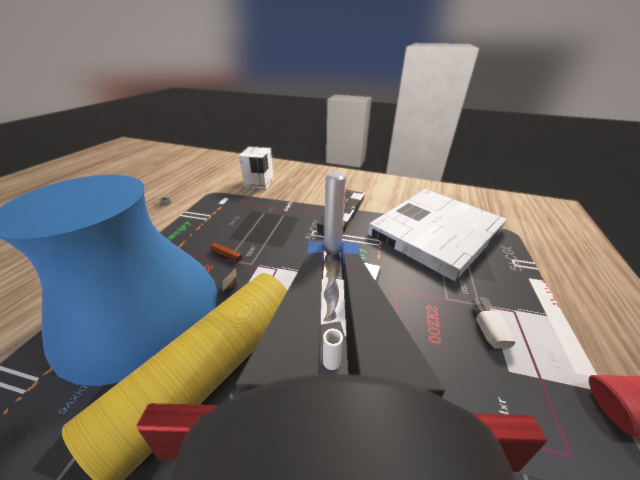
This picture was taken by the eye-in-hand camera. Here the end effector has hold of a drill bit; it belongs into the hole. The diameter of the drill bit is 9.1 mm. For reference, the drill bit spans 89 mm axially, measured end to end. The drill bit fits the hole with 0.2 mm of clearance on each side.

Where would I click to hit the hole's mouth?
(333, 337)
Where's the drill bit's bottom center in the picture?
(330, 318)
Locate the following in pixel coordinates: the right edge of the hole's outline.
(340, 337)
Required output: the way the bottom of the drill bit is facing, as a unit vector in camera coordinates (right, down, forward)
[-0.01, 0.85, 0.52]
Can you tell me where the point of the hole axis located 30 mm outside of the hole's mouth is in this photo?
(334, 306)
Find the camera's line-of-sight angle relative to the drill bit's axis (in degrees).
43
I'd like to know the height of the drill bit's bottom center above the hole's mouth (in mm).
16
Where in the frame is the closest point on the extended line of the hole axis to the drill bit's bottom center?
(334, 321)
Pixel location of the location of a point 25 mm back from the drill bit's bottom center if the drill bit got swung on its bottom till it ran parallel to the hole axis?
(331, 289)
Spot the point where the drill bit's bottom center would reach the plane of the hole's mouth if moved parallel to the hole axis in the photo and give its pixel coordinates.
(329, 334)
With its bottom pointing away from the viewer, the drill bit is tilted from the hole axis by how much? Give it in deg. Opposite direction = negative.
-6
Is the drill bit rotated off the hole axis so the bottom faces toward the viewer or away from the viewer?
toward
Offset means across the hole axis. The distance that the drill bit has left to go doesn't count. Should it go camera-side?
Yes.
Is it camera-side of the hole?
No.
